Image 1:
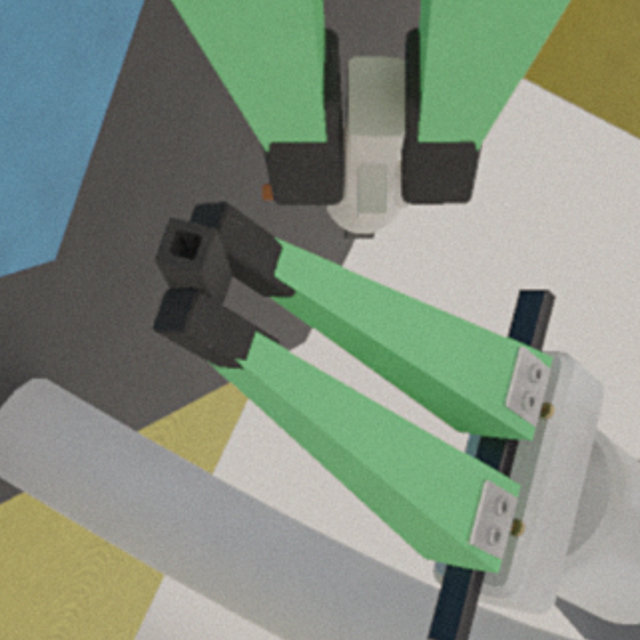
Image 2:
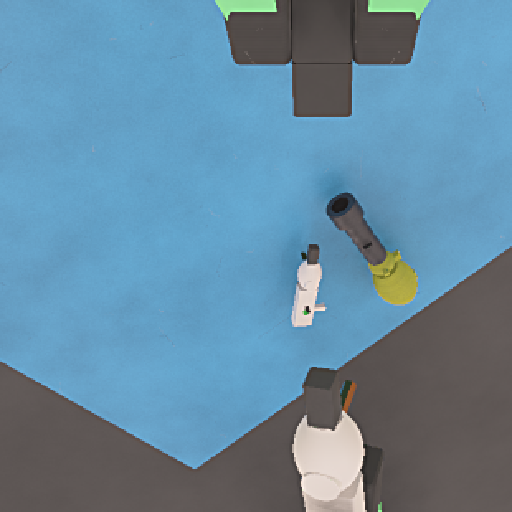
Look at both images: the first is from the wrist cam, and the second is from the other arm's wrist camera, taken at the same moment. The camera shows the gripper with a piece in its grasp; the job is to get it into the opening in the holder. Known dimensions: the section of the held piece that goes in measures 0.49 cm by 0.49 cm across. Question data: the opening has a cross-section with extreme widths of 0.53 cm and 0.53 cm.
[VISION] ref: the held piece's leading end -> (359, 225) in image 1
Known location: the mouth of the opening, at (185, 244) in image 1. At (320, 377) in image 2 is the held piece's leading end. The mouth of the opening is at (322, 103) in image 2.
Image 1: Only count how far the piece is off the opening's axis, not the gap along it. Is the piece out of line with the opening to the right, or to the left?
right
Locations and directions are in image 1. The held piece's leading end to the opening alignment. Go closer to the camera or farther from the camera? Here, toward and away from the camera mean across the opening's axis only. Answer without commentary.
Farther
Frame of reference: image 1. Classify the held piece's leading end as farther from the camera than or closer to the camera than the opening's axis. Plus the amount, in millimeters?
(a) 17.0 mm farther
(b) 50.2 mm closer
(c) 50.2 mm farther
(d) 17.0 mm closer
d
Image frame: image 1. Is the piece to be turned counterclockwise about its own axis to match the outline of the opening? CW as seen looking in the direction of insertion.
No
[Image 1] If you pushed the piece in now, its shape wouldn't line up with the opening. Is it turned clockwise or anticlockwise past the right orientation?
It's turned anticlockwise past it.
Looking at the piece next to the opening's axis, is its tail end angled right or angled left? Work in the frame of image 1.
Right
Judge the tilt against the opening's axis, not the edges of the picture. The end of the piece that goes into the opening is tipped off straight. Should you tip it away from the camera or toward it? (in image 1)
toward
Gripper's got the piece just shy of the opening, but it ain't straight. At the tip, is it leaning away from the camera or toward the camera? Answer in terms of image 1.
Away
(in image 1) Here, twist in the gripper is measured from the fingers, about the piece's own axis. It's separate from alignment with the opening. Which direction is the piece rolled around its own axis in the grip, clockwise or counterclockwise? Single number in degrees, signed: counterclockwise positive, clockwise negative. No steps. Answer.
-0.2
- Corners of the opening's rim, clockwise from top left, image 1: (176, 228), (203, 235), (194, 261), (167, 253)
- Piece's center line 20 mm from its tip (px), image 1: (365, 182)
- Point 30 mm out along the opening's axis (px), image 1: (154, 173)
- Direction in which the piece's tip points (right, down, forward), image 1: [-0.06, 0.14, 0.99]
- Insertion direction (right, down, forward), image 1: [0.00, 0.25, 0.97]
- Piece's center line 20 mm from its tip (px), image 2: (330, 462)
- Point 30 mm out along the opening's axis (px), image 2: (322, 241)
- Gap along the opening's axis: 29.8 mm
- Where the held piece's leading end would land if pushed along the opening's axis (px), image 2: (319, 233)
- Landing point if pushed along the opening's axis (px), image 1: (362, 289)
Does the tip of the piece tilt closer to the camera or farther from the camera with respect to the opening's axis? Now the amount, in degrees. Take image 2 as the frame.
4.9 deg farther
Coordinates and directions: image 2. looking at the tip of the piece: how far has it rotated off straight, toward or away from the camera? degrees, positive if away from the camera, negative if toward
+4.9°
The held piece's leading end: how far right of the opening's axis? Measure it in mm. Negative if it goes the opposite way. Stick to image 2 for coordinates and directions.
-0.4
